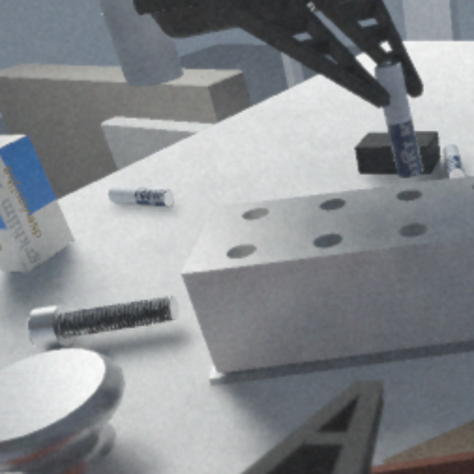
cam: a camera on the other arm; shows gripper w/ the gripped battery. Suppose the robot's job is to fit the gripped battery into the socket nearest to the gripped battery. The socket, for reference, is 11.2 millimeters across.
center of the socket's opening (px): (409, 195)
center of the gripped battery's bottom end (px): (410, 173)
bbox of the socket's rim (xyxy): [396, 189, 422, 200]
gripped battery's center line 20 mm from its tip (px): (400, 126)
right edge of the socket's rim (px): (422, 193)
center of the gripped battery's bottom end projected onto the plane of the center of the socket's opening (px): (414, 197)
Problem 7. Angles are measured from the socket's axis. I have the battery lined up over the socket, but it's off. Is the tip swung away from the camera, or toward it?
Toward the camera.
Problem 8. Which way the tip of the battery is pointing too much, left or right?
It points too much to the right.
